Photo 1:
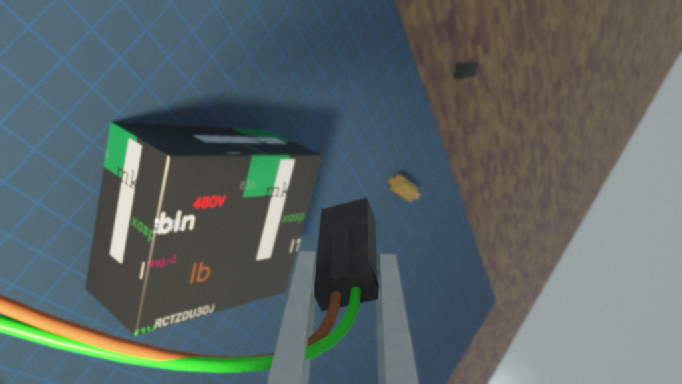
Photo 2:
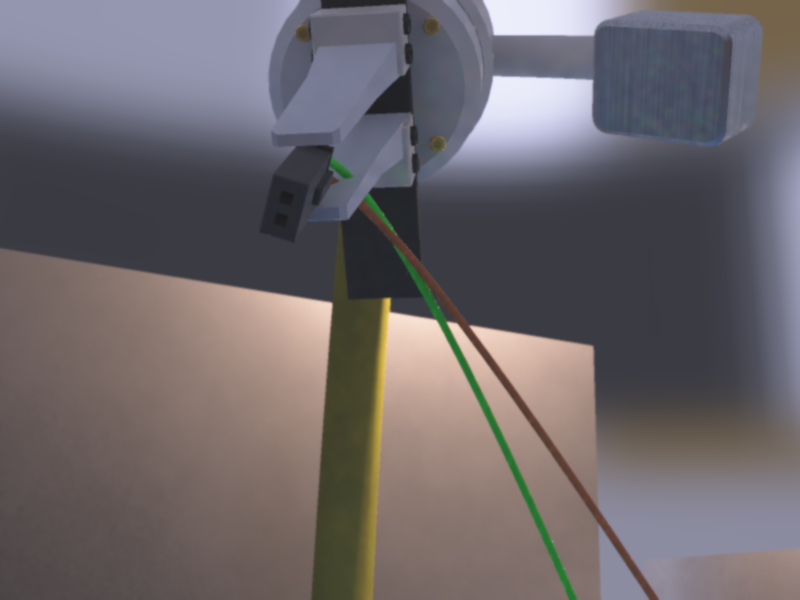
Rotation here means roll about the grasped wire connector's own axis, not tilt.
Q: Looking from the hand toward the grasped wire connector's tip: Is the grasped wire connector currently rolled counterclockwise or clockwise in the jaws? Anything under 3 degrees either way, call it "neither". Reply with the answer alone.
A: counterclockwise
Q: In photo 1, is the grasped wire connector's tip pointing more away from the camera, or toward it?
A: away
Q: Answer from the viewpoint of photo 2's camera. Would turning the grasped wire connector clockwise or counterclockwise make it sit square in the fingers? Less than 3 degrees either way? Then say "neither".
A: counterclockwise
